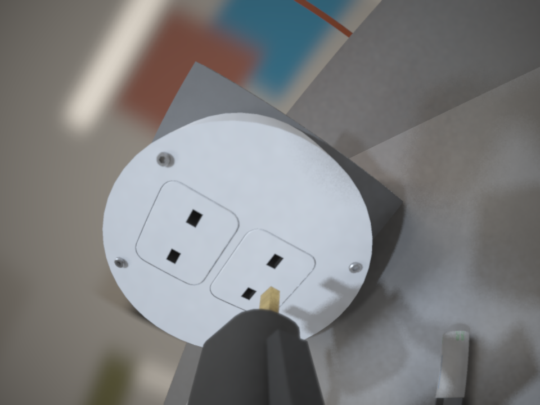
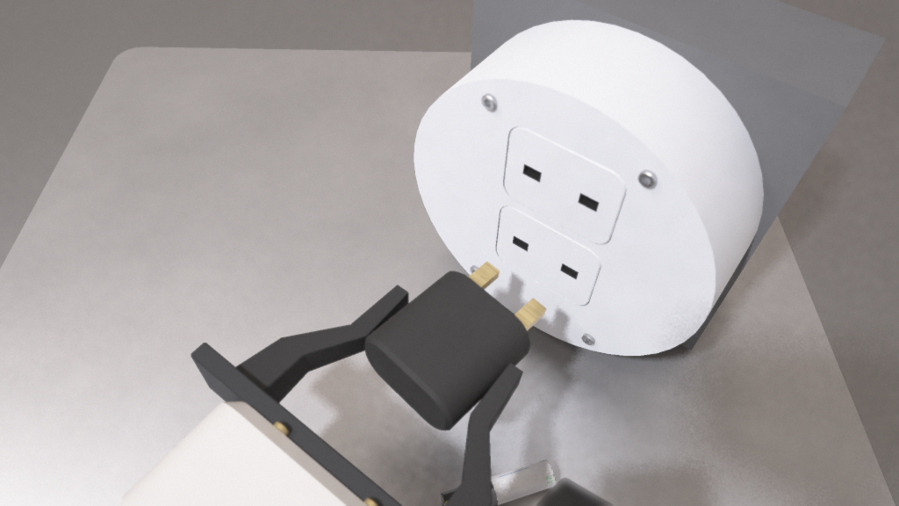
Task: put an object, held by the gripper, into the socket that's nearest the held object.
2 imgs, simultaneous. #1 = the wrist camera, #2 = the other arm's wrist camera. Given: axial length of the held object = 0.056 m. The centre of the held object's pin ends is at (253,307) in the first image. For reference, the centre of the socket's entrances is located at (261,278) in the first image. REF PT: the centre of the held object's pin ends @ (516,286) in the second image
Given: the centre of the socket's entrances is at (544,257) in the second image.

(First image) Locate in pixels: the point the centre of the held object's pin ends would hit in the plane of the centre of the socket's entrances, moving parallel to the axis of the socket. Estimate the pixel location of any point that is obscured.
(253,274)

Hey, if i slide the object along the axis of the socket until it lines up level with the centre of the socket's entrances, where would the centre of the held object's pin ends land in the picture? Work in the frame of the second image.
(546,251)

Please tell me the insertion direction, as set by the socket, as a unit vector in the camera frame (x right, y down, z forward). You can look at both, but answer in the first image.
[-0.04, -0.39, 0.92]

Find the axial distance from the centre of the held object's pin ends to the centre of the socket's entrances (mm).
20.7 mm

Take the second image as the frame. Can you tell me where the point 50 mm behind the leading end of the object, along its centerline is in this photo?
(417,373)

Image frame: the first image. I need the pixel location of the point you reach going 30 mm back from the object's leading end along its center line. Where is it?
(243,376)

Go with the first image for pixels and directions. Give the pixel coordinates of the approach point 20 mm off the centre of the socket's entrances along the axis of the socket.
(261,309)

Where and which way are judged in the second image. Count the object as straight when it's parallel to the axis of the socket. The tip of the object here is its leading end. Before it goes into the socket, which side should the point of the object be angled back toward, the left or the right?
It should be angled back toward the left.

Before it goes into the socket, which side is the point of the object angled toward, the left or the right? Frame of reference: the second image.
It's angled toward the right.

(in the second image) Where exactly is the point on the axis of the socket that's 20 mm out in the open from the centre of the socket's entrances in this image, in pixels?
(515,291)

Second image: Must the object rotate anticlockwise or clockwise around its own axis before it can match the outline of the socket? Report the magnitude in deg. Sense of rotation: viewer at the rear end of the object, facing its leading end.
anticlockwise, 3°

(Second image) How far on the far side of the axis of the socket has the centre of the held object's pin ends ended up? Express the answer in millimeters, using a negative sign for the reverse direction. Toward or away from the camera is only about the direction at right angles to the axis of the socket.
-3.8

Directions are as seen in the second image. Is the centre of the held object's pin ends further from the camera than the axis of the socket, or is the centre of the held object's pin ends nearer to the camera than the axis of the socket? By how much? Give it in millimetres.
nearer, 3.8 mm

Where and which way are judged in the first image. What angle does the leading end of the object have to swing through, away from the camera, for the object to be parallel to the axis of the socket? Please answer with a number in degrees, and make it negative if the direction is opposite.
4

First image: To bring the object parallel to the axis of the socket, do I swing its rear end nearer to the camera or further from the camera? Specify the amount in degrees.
nearer, 4°
